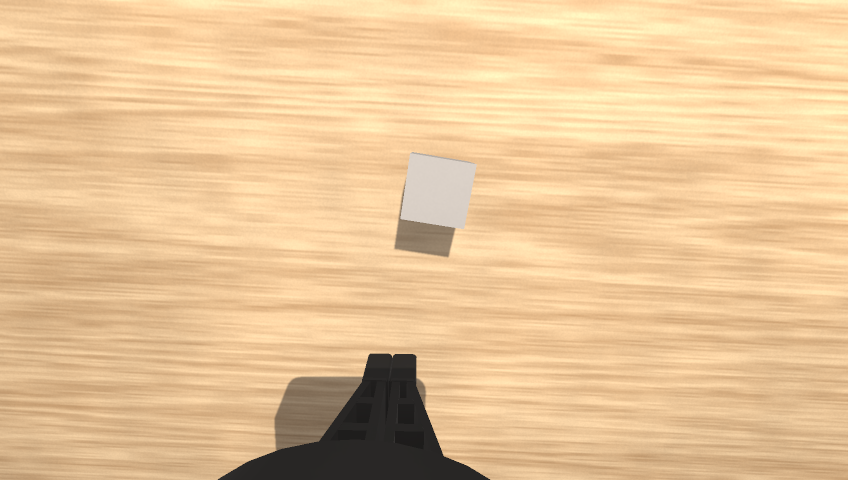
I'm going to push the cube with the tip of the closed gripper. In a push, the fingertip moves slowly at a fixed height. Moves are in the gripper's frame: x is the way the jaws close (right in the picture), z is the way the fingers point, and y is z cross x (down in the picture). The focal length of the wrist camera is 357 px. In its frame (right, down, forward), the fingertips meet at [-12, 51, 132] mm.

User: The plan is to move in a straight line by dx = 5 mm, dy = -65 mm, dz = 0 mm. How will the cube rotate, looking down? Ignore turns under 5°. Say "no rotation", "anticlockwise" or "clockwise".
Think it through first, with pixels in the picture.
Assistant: The push goes from [392, 376] to [407, 202].
In the picture, it goes mostly up.
The center of mass is at [436, 188].
The push's line passes left of the center of mass.
Pushing up, left of the center of mass, turns it clockwise.
Answer: clockwise
